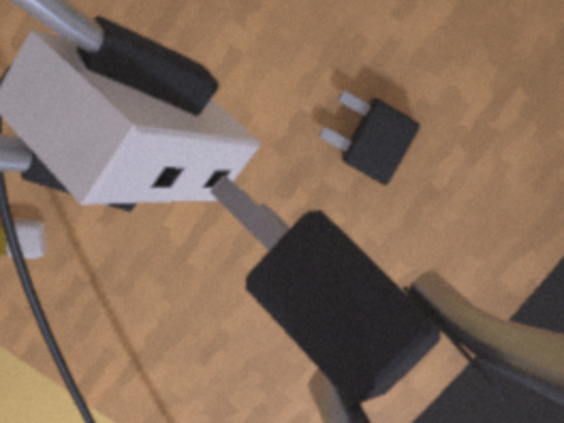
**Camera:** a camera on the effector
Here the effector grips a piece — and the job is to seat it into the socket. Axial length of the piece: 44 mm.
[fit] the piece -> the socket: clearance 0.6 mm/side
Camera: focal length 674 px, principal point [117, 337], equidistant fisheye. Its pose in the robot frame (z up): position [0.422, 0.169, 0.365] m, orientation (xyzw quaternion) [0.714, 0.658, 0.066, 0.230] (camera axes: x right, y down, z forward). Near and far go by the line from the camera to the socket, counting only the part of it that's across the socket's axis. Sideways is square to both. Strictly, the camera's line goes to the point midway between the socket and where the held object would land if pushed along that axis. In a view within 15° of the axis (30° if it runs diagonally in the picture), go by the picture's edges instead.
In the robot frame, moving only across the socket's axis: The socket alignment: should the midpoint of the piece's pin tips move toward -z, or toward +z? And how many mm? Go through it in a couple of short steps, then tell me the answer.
Move to the right ≈ -4.0 mm, along [-0.63, 0.75, -0.20]
Move further from the camera ≈ 23.5 mm, along [0.47, 0.16, -0.87]
z: -4.0 × -0.2 + 23.5 × -0.87 = -19.6 mm
Answer: 19.6 mm -z

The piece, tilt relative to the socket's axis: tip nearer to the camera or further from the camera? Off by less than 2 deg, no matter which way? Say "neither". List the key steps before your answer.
If it were straight, the piece would be seen about 70° from end-on
It's seen about 67° from end-on
Its back end leans 70 - 67 = 3° nearer to the camera, so its tip points further from the camera
Answer: further

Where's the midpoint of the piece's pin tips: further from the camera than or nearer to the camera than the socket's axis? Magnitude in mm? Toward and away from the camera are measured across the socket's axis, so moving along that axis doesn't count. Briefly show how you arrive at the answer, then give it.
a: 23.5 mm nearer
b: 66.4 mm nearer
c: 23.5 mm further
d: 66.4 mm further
Tip at [242, 200], socket at [194, 178]
Gap along the axis ≈ 20.9 mm
Pushed straight in, it lands at [173, 132]
Its miss has a component of 46.5 px nearer to the camera
Scale that way ≈ 1.98 px/mm
Offset = 46.5 / 1.98 = 23.5 mm
Answer: a

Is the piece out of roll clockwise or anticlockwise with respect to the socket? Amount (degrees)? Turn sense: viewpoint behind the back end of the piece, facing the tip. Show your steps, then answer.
Across its tip, its midline runs from [235, 207] to [249, 192]
Matched to the socket, that would run from [237, 208] to [248, 192]
So it's rolled about 15° clockwise
Answer: 15 deg clockwise

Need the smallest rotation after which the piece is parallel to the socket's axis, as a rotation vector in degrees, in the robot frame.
[-2, 3, -2]

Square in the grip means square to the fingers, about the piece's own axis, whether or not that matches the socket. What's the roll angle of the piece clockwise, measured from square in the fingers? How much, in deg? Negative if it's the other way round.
-1

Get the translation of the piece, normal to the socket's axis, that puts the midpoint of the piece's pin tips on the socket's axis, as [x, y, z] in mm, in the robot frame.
[13.5, 0.9, -19.6]

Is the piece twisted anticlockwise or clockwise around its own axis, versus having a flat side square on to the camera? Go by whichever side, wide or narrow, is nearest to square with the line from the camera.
anticlockwise
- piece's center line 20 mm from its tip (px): [315, 271]
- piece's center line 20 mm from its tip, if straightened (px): [314, 274]
